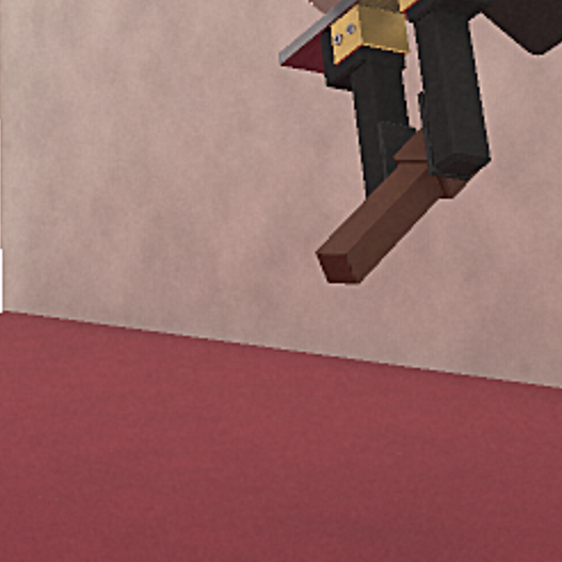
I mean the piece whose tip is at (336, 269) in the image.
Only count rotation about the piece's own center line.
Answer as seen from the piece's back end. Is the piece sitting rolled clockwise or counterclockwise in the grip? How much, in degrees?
28° counterclockwise

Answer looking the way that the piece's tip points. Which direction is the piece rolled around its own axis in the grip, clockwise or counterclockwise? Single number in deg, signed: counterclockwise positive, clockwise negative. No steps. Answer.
28
